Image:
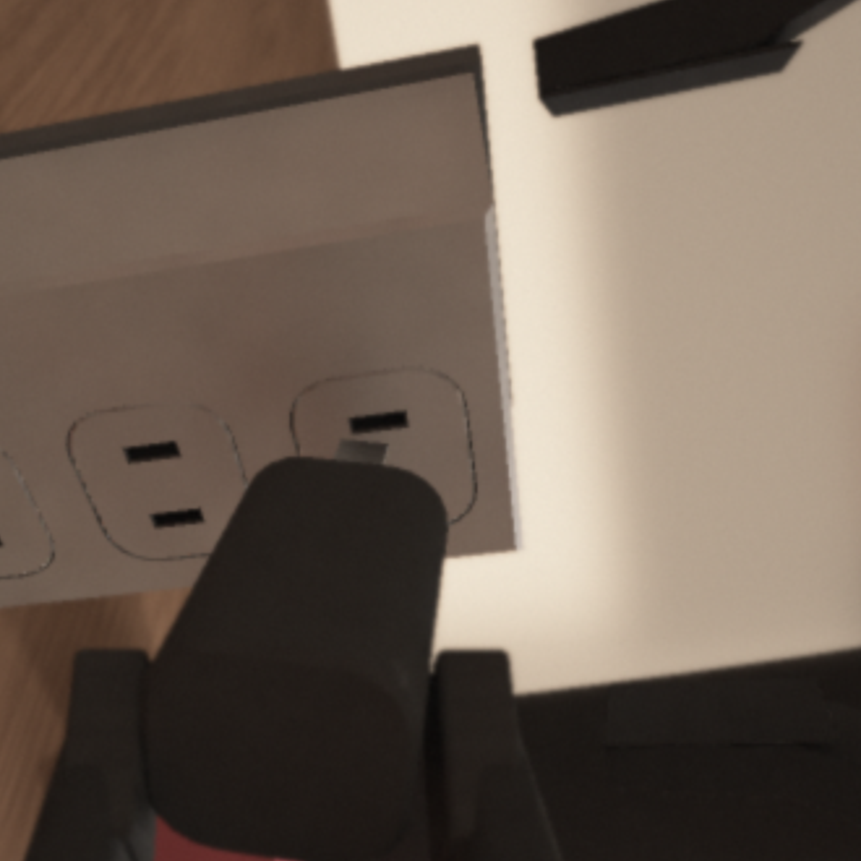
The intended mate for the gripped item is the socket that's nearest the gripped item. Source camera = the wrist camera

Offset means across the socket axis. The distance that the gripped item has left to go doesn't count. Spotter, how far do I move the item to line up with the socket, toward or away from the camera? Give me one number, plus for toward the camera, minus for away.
+1 mm
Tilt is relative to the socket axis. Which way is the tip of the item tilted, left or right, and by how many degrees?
Right, 6.7 degrees
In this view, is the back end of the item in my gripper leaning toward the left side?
Yes
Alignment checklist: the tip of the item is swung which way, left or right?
right
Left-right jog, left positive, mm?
-3 mm
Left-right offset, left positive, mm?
3 mm
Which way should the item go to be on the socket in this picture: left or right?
right
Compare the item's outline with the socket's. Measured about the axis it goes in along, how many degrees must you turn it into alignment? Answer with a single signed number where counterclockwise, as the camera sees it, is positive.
+12.2 degrees
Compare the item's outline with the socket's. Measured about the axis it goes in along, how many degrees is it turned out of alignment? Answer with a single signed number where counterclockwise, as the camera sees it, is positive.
-12.2 degrees
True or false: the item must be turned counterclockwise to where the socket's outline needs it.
True
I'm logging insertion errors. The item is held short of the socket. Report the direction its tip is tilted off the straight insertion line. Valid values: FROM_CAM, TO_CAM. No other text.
FROM_CAM
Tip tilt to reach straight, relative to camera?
18.7° toward the camera.
